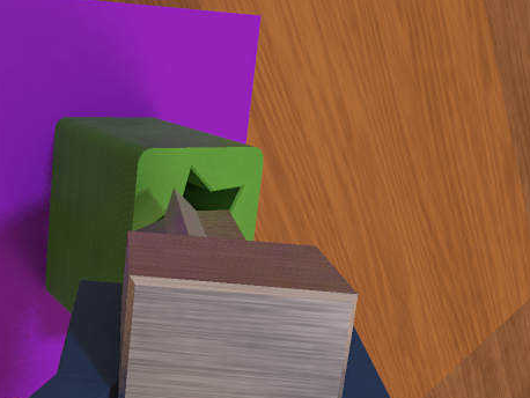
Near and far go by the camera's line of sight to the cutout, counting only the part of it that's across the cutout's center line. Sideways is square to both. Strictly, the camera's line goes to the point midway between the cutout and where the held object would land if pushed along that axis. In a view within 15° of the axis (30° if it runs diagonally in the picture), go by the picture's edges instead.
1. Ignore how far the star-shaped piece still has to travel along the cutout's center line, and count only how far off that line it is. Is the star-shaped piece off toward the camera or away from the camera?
toward the camera
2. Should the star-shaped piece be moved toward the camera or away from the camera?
away from the camera
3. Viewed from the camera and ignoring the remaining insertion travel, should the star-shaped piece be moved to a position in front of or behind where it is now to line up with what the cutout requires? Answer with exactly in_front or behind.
behind
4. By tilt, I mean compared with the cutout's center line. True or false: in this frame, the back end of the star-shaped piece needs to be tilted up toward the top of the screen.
True
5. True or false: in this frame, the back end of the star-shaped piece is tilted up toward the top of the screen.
False
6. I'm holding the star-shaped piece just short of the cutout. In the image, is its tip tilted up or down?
Up
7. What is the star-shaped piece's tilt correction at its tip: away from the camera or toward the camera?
The tip needs 26° toward the camera.
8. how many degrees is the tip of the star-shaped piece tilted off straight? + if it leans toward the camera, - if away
-26°
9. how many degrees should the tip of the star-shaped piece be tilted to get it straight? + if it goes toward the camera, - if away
+26°
